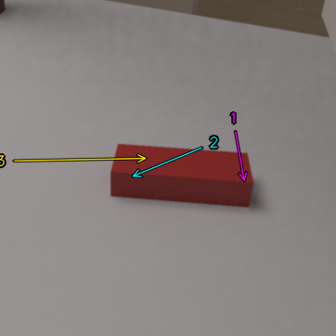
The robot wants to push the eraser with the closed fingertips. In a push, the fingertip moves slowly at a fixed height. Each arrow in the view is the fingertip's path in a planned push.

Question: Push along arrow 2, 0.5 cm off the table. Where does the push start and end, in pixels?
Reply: From (201, 147) to (133, 176)

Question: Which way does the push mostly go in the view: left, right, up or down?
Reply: left

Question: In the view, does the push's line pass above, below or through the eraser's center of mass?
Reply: Above it

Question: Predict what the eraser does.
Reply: It slides, and turns counterclockwise by about 20° (seen from above).
